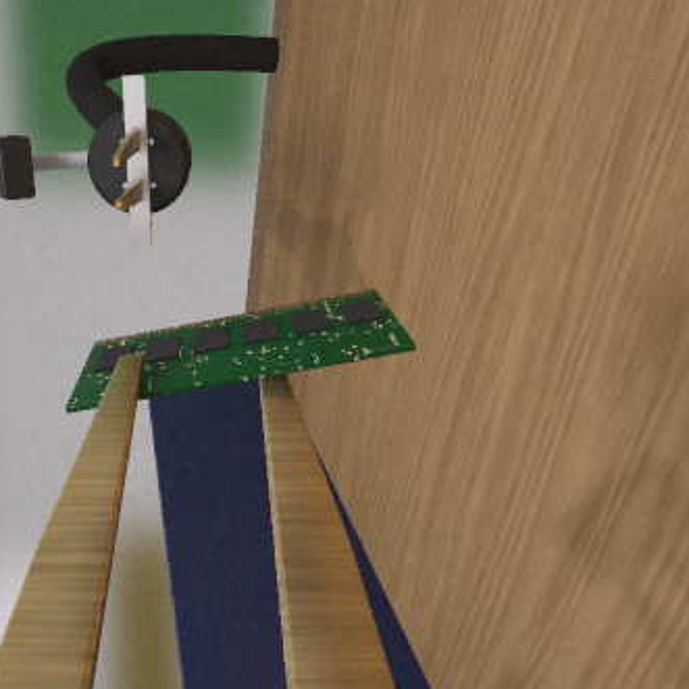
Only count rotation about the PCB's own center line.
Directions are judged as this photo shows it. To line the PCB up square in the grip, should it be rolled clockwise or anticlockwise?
clockwise
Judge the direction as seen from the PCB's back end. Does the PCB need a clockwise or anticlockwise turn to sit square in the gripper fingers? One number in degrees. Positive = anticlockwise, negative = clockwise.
-12
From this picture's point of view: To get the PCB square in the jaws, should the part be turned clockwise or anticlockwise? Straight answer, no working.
clockwise
